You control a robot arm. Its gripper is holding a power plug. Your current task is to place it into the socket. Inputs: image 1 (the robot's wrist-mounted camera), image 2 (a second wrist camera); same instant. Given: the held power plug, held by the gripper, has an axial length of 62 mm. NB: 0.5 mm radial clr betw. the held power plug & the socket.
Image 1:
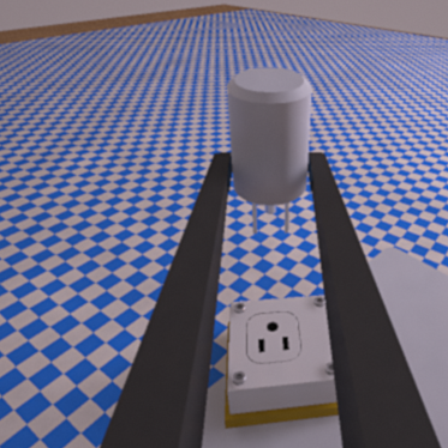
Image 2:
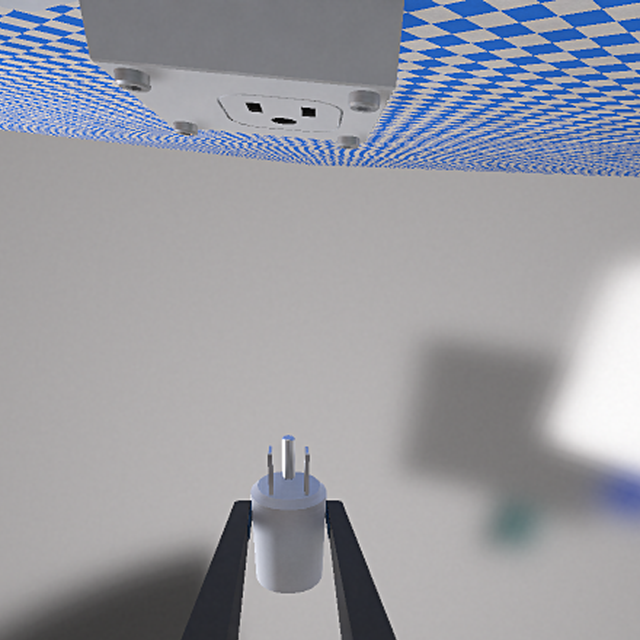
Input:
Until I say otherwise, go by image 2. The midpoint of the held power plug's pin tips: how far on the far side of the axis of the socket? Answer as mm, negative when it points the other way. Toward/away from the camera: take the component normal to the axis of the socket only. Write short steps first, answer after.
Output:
Image 2: tip at (288, 443), socket at (282, 115)
Image 1: tip at (270, 220), socket at (273, 336)
Let g be the gap along the axis, d the offset away from image 2's camera, and s the offset to the right in image 2
s ≈ 0.7 mm
In image 2 it looks 82.9 mm out along the axis: 0.98 g + 0.18 d = 82.9
In image 1 it looks 45.6 mm out along the axis: 0.57 g + 0.82 d = 45.6
Solving: g = 85.3 mm, d = -3.7 mm
=> -3.7
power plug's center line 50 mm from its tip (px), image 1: (269, 112)
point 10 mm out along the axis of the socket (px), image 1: (273, 324)
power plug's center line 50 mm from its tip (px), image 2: (289, 553)
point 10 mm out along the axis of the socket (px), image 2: (283, 168)
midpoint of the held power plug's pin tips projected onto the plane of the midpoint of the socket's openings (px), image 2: (285, 111)
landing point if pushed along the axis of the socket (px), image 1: (271, 342)
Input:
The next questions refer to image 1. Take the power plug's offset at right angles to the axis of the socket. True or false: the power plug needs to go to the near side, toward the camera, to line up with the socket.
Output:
False
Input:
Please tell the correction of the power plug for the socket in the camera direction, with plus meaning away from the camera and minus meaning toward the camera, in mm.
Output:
+3.7 mm
